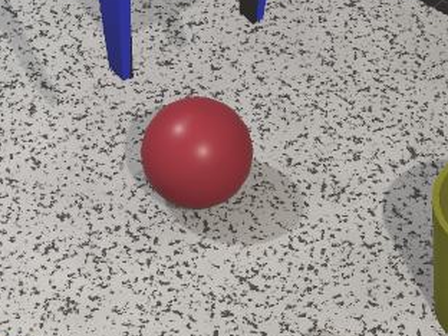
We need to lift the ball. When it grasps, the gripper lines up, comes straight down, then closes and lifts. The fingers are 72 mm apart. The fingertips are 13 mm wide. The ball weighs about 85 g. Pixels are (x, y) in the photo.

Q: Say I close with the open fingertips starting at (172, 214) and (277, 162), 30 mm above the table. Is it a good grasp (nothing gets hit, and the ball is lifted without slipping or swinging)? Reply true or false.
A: false
